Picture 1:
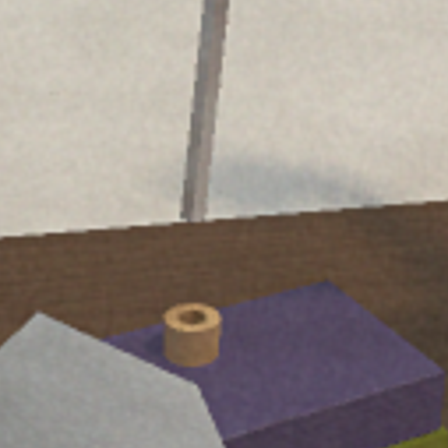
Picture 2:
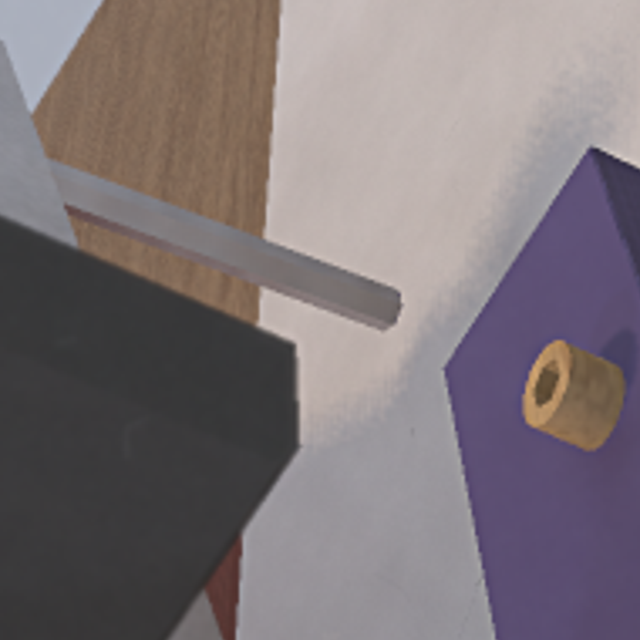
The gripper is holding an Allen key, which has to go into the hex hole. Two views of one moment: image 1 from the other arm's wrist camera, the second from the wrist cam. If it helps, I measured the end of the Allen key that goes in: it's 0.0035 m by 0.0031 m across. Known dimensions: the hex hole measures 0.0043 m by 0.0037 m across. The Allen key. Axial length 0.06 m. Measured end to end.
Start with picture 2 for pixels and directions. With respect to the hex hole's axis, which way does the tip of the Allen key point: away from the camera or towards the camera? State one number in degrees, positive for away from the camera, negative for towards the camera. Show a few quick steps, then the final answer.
If it were straight, the Allen key would be seen about 69° from end-on
It's seen about 67° from end-on
Its tail end leans 69 - 67 = 2° towards the camera, so its tip points away from the camera
So: 2
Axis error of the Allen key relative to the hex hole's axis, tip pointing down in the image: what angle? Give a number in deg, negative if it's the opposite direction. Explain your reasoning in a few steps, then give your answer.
Tip at (393, 311)
30 mm back along its center line: (58, 187)
If it were straight, that would be at (64, 166)
The difference has a component of 21.6 px down in the image
At about 13.13 px/mm, that's 21.6 / 13.13 = 1.6 mm
Its tail end leans asin(1.6 / 30) = 3° that way, so its tip points up in the image
So: -3
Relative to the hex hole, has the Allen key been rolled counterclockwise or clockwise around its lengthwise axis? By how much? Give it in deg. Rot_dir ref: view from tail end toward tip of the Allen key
Hard to tell from this view: somewhere between 15° clockwise and 21° counterclockwise. I'd look again from closer, or from another side.
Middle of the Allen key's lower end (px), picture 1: (192, 218)
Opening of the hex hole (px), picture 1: (192, 317)
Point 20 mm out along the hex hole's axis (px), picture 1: (197, 179)
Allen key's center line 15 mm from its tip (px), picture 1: (204, 110)
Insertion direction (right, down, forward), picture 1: [-0.08, 0.92, 0.39]
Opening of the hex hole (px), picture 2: (546, 383)
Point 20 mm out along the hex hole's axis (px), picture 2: (336, 290)
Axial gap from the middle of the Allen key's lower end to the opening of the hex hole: 14.6 mm
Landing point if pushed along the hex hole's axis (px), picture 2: (545, 378)
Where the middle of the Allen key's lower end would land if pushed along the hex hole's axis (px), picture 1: (188, 318)
